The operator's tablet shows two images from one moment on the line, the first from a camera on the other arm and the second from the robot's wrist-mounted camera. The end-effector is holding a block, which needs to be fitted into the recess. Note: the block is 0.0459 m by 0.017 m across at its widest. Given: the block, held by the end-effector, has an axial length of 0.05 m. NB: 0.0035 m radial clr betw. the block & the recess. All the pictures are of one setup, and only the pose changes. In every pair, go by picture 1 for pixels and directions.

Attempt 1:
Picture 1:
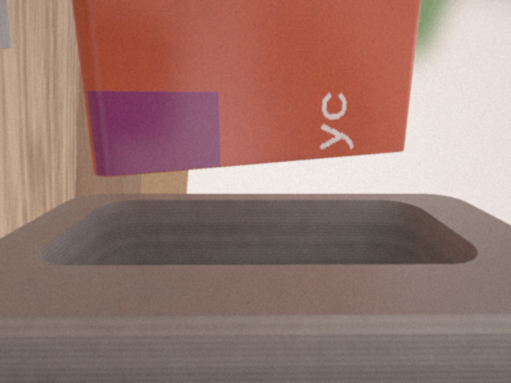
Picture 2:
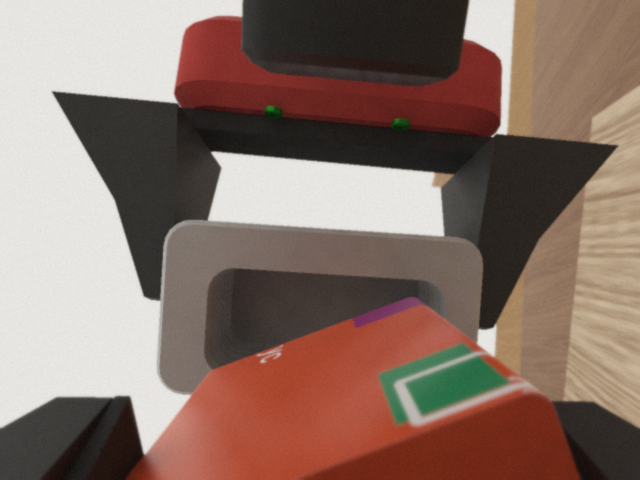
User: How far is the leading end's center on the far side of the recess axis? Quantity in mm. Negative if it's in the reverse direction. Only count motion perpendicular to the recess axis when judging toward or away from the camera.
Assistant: 6.8

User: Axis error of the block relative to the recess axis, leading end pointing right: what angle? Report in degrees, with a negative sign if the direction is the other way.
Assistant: 0

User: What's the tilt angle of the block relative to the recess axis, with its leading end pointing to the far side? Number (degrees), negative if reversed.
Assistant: 0
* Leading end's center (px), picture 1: [258, 152]
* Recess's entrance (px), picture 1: [261, 224]
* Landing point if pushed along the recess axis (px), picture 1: [258, 209]
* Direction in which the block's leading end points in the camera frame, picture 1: [-0.01, 0.97, 0.26]

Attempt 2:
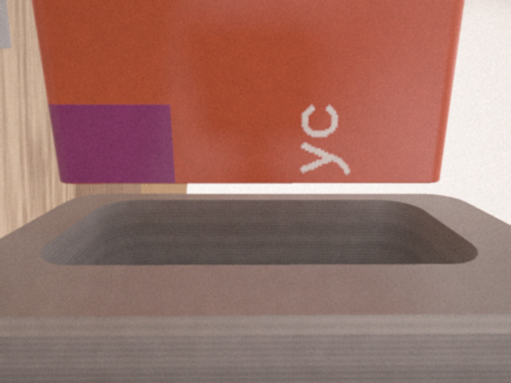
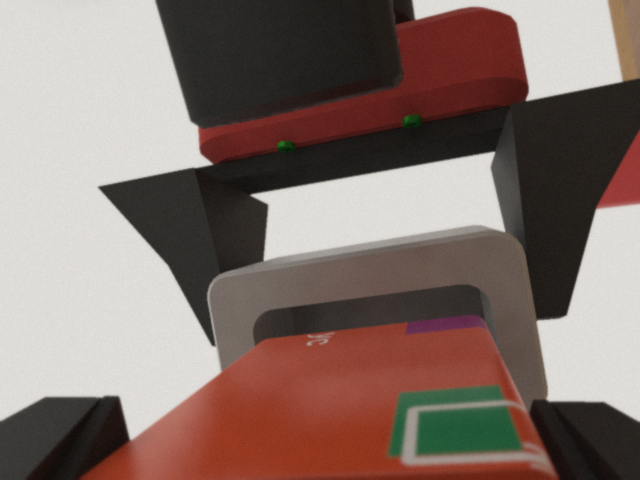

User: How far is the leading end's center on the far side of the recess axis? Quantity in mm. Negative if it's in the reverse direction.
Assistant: 1.1

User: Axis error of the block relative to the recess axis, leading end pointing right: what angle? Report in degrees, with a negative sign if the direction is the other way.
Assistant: 0

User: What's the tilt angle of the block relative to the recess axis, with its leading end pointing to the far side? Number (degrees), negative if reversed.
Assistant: 0
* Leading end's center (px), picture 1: [252, 168]
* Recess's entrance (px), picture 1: [261, 224]
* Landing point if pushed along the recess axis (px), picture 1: [252, 221]
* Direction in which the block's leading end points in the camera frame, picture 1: [0.00, 0.97, 0.26]
